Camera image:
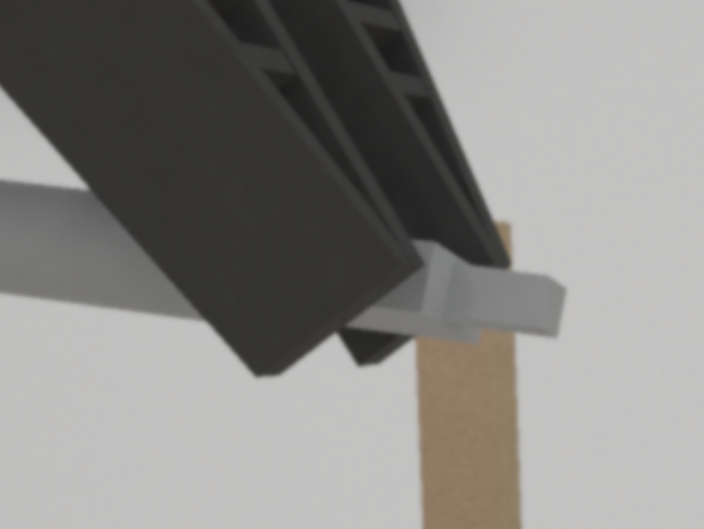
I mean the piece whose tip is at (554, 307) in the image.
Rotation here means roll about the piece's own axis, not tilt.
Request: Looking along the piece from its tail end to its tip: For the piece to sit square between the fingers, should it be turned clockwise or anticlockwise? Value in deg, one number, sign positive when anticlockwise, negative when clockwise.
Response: -14.2
